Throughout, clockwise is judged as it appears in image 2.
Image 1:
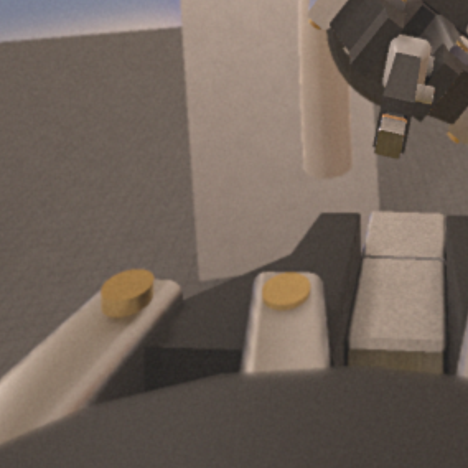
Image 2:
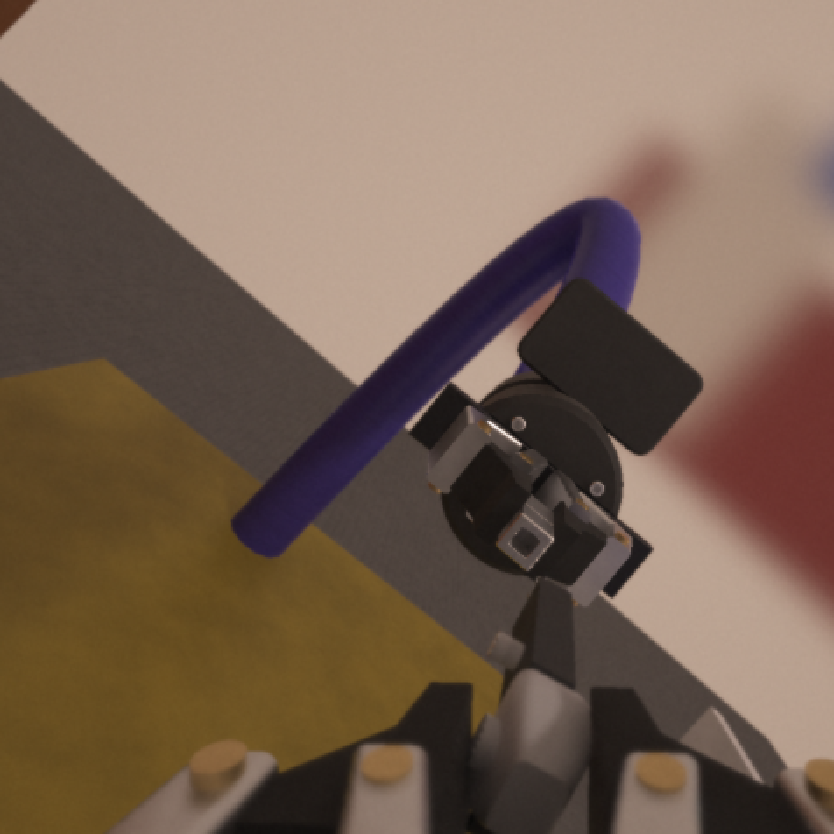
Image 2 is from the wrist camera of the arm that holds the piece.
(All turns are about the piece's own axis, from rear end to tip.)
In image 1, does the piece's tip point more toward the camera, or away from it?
toward

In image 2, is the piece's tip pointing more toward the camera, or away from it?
away

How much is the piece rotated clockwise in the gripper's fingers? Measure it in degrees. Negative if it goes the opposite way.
27
